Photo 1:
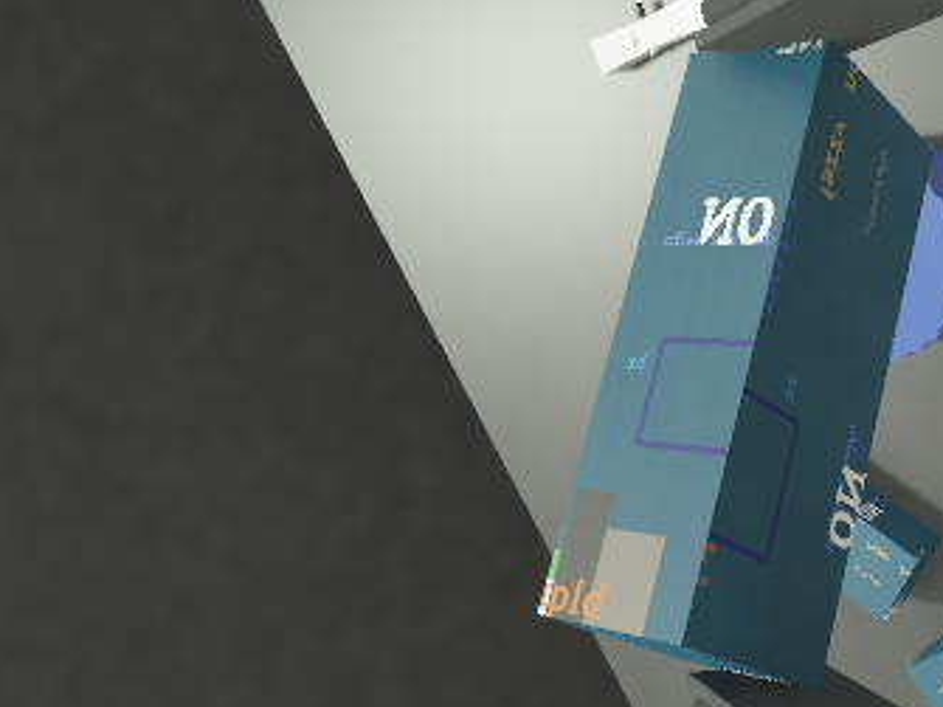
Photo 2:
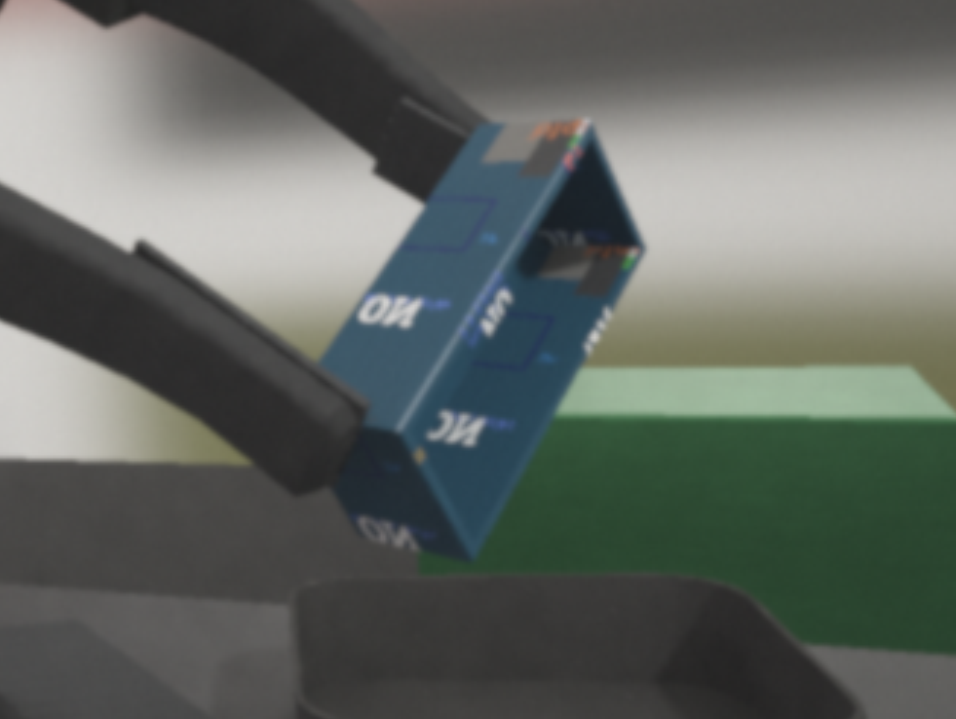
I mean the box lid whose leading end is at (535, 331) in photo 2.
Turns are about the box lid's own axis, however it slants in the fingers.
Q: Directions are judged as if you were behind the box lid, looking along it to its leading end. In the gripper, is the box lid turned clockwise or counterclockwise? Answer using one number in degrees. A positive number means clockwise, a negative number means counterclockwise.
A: 21
